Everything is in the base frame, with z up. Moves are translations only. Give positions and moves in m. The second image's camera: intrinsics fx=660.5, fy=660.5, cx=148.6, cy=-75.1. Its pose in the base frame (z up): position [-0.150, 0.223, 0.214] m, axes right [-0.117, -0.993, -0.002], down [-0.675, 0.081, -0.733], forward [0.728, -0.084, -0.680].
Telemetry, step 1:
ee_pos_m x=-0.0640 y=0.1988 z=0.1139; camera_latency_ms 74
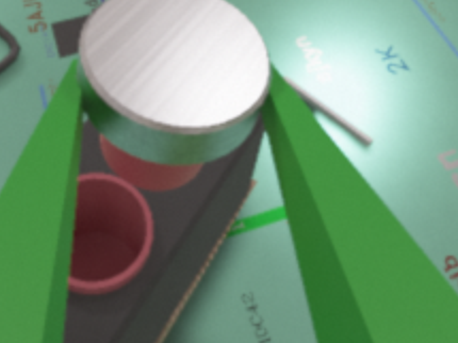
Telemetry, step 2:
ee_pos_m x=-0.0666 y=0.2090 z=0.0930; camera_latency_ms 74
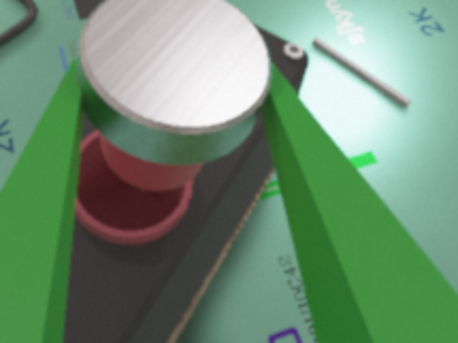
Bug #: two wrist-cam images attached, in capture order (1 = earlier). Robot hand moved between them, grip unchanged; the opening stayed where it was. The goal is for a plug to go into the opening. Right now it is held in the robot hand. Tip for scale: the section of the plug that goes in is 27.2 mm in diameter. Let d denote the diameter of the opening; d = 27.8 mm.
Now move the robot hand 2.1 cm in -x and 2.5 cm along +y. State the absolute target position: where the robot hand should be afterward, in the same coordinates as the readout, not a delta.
x=-0.0876 y=0.2340 z=0.0930

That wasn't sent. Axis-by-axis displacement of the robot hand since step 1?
x=-0.0026 y=0.0102 z=-0.0209

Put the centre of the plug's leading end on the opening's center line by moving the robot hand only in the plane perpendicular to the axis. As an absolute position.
x=-0.0634 y=0.2134 z=0.0930
